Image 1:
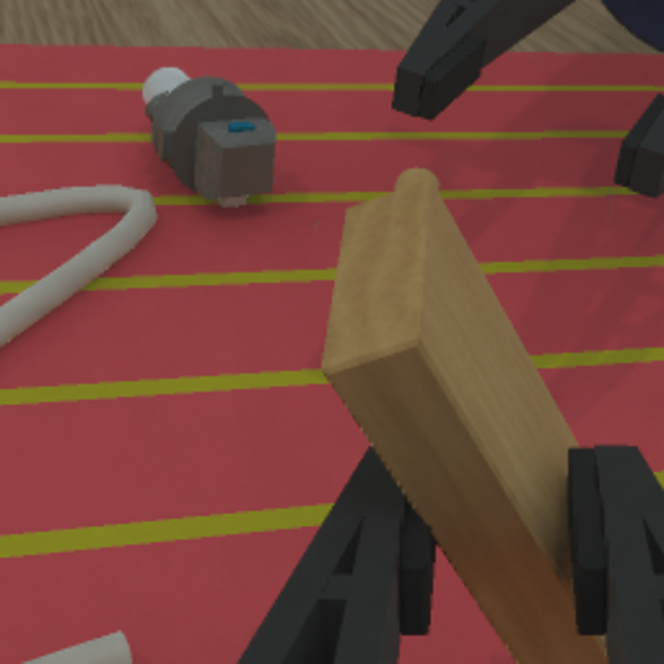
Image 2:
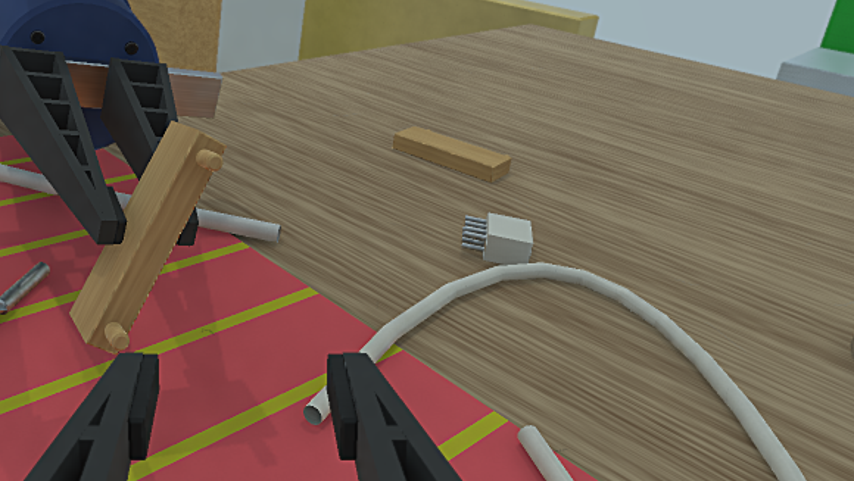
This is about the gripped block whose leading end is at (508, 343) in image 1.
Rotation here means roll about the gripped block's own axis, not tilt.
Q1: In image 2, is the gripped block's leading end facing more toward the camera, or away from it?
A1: Toward

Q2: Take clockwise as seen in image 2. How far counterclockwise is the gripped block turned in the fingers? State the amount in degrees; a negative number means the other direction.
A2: -23.1

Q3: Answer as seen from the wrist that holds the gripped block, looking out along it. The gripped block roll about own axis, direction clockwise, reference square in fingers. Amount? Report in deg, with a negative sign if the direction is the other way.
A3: -23.1

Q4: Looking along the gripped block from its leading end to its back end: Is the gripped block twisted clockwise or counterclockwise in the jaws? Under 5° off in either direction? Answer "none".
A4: Clockwise
